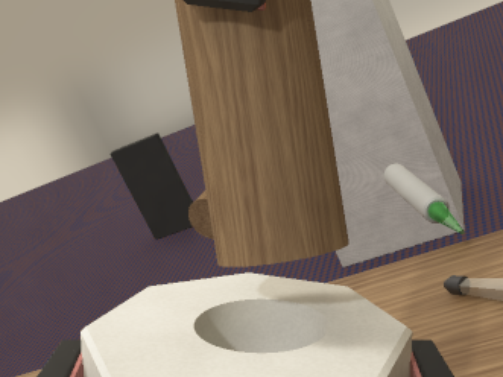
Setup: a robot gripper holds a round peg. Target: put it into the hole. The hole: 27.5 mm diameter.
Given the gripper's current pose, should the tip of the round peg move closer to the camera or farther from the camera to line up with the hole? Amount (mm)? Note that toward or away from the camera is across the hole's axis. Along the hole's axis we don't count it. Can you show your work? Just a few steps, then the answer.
Tip at (283,253), hole at (261,323)
Gap along the axis ≈ 13.4 mm
Pushed straight in, it lands at (282,314)
Its miss has a component of 9.4 px farther from the camera
Scale that way ≈ 1.91 px/mm
Offset = 9.4 / 1.91 = 4.9 mm
=> Closer, 4.9 mm

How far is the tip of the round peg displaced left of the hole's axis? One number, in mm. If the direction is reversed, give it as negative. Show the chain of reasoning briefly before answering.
Tip at (283,253), hole at (261,323)
Gap along the axis ≈ 13.4 mm
Pushed straight in, it lands at (282,314)
Its miss has a component of 21.3 px right
Scale that way ≈ 4.86 px/mm
Offset = 21.3 / 4.86 = 4.4 mm
=> -4.4

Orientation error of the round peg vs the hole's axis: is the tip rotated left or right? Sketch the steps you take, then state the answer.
Tip at (283,253)
30 mm back along its center line: (260,108)
If it were straight, that would be at (284,107)
The difference has a component of 24.3 px left
At about 5.01 px/mm, that's 24.3 / 5.01 = 4.9 mm
Its back end leans asin(4.9 / 30) = 9° that way, so its tip points right
=> Right

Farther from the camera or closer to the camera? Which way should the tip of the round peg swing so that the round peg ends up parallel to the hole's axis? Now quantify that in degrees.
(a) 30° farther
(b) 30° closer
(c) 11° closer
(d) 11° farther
d
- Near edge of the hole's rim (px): (260,353)
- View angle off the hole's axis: 67°
